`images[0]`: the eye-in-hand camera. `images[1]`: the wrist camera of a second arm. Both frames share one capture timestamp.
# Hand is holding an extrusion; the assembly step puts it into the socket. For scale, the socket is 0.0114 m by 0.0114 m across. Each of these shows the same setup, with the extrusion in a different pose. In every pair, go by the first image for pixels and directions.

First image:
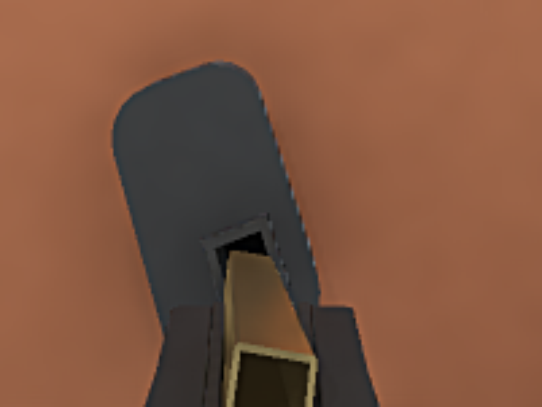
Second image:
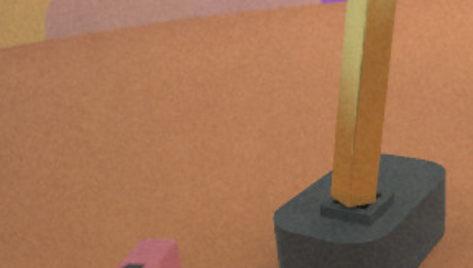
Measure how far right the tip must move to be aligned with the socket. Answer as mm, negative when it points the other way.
-1
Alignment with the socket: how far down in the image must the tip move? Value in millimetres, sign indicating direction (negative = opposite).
-2
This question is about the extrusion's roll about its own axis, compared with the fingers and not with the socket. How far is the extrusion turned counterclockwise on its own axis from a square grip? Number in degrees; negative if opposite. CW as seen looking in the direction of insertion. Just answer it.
-9
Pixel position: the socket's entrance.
(245, 265)

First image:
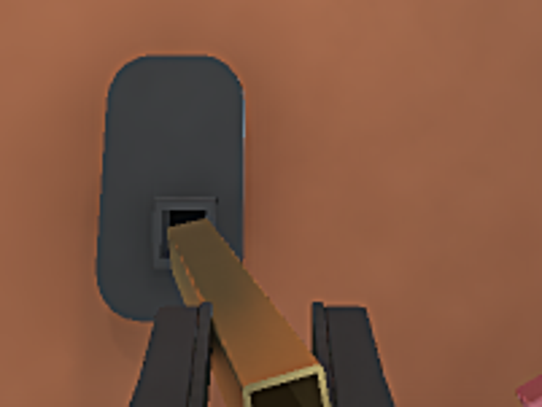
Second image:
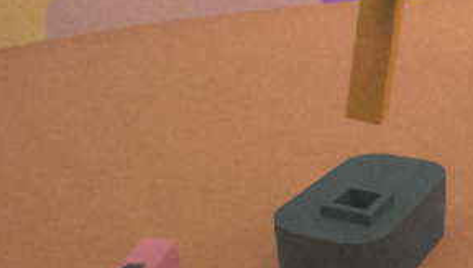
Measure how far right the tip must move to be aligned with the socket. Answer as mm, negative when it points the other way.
-4
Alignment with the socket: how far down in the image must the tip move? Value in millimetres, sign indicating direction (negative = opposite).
0
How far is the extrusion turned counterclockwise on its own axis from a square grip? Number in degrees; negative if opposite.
11
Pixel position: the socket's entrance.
(183, 234)

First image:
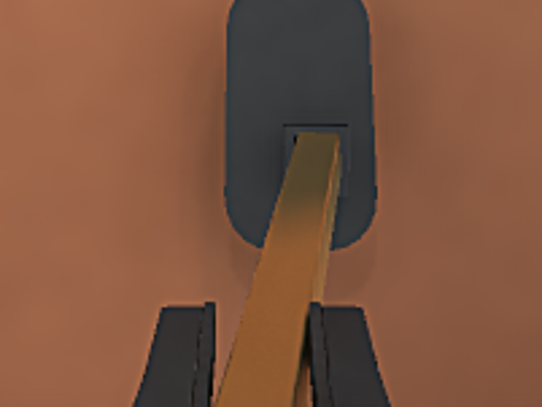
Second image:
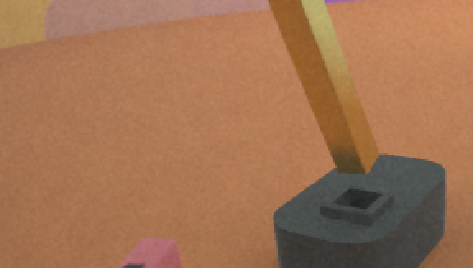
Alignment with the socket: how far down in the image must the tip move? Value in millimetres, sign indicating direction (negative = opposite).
2
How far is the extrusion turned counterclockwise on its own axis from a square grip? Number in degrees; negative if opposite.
1
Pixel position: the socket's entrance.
(316, 160)

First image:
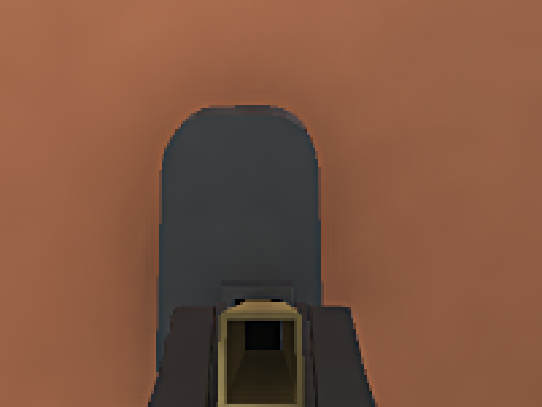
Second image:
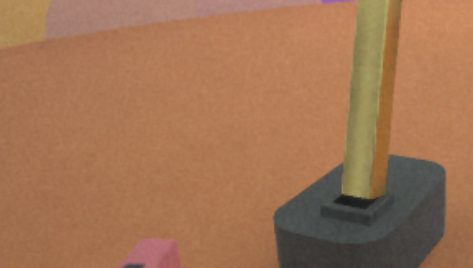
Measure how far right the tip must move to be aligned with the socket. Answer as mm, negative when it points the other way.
-2
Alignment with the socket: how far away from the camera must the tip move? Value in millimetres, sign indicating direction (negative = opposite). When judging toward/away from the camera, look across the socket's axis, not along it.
1
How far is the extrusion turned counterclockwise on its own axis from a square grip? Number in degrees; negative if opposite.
0
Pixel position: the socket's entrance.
(256, 328)

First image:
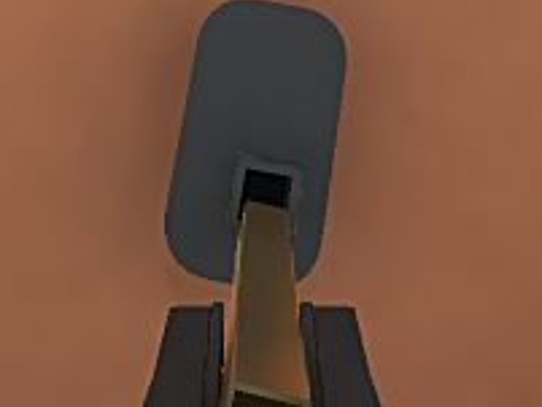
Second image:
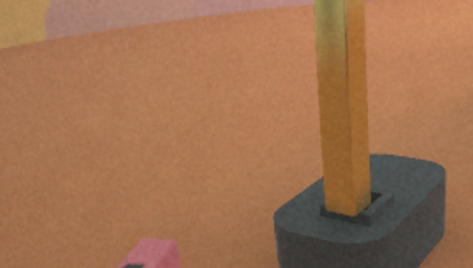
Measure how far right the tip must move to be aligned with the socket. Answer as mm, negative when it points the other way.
1
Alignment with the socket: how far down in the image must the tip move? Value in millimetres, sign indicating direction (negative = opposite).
-6
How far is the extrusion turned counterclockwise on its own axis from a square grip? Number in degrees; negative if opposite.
-12
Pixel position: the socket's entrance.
(265, 198)
